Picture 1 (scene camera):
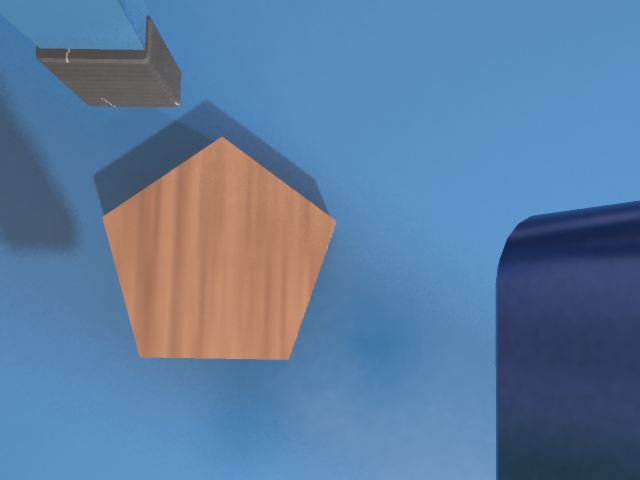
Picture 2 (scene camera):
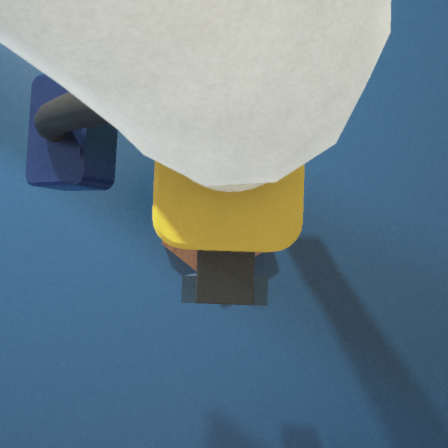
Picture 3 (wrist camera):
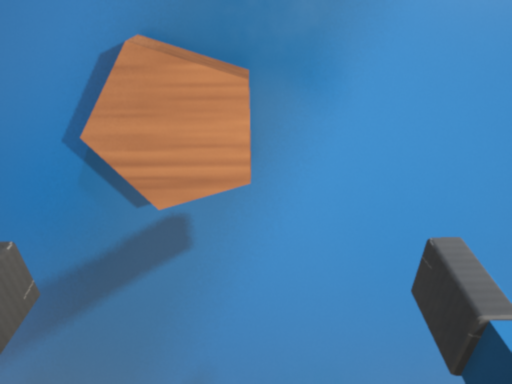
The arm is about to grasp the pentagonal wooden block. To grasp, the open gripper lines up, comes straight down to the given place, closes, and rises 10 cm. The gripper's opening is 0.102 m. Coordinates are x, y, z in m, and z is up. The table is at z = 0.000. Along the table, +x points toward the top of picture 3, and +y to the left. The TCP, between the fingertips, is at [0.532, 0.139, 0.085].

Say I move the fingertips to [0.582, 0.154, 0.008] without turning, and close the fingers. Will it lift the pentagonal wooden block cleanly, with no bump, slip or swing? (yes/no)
no

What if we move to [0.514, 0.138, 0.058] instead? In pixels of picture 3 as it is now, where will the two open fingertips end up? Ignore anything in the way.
[90, 250] and [377, 247]

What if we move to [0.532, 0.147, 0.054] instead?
[55, 203] and [358, 200]

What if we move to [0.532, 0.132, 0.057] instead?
[95, 209] and [405, 206]
